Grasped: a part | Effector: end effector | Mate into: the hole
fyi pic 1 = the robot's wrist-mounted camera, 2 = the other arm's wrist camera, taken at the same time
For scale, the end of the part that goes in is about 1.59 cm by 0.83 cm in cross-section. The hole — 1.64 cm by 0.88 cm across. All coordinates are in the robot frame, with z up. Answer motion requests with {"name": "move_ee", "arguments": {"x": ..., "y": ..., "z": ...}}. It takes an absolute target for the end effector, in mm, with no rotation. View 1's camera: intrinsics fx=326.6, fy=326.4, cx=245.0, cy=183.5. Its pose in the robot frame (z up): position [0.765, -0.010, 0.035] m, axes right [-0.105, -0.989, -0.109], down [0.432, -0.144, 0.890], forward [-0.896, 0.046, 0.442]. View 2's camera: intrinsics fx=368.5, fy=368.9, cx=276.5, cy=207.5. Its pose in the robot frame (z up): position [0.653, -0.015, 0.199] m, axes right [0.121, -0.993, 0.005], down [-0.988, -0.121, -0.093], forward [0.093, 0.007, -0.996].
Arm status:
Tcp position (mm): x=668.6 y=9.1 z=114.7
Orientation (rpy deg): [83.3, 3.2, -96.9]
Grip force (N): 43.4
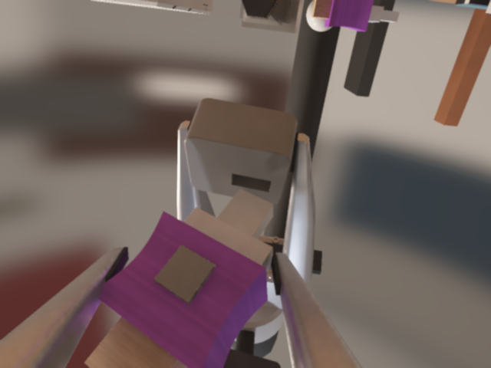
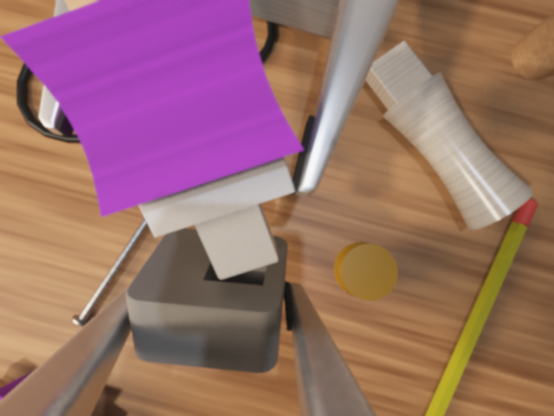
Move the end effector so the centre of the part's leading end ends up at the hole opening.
{"name": "move_ee", "arguments": {"x": 664.9, "y": 12.8, "z": 108.4}}
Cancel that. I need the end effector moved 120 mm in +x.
{"name": "move_ee", "arguments": {"x": 788.6, "y": 9.1, "z": 114.7}}
